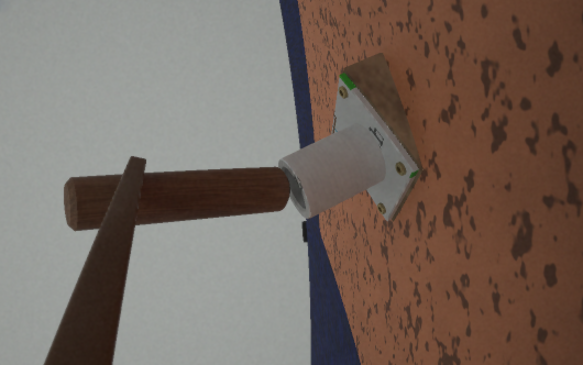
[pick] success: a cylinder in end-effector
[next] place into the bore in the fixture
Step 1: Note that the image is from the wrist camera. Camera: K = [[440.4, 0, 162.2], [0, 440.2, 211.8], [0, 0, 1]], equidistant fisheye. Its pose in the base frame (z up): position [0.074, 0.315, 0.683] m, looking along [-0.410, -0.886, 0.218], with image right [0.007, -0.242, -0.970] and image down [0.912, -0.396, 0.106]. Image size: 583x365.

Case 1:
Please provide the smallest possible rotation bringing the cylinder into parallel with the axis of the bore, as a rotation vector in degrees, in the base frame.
[28, 6, -11]
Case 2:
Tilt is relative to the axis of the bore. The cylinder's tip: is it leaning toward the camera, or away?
away
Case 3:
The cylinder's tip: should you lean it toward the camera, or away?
toward
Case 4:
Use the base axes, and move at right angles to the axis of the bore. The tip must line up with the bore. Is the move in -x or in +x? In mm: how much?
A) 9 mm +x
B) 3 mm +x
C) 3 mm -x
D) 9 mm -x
B
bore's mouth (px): (293, 189)
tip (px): (279, 188)
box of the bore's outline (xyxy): [282, 169, 304, 209]
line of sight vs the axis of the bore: 77 degrees
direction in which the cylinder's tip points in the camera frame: [0.93, -0.08, 0.35]
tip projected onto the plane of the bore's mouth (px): (290, 183)
